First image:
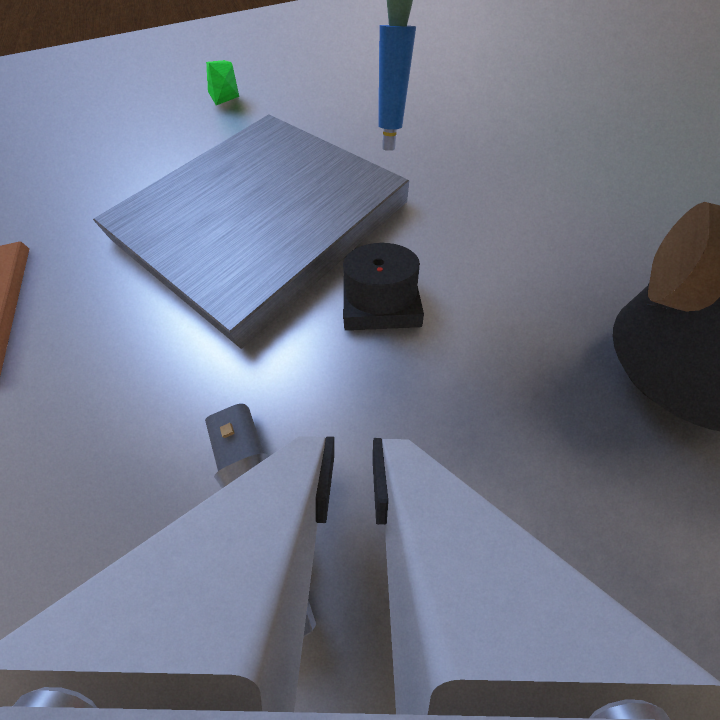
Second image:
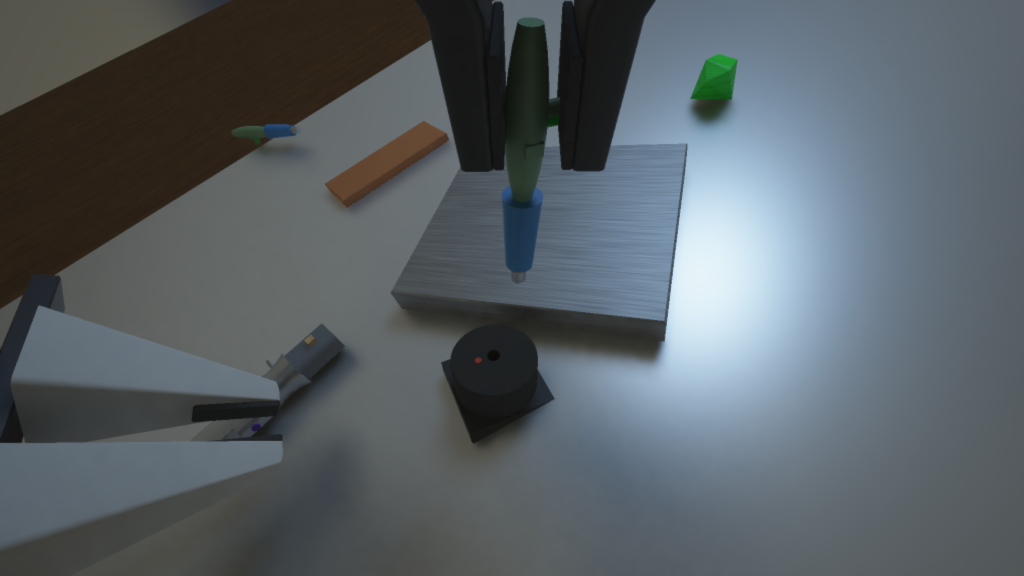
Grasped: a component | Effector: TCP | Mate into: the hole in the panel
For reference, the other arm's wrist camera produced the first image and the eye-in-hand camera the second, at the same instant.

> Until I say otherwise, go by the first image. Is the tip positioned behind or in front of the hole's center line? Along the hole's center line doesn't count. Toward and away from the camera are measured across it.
Behind
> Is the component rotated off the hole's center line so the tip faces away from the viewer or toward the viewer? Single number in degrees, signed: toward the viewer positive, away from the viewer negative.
1
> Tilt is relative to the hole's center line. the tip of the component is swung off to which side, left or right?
left
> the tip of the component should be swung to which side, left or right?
right
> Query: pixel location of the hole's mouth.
[378, 261]
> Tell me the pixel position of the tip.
[388, 148]
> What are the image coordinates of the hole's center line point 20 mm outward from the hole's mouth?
[379, 206]
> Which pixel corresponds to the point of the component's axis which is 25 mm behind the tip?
[397, 31]
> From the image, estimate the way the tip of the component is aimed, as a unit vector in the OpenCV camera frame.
[-0.02, 0.68, 0.74]
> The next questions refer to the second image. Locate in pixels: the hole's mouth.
[493, 355]
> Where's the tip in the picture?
[518, 278]
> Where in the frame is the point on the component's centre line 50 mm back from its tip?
[527, 82]
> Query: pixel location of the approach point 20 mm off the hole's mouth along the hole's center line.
[489, 313]
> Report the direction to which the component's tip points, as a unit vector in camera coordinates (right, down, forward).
[-0.03, 0.66, 0.75]
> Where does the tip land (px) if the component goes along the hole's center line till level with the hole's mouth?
[519, 354]
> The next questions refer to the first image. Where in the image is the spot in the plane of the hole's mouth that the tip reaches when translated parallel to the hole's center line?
[386, 250]
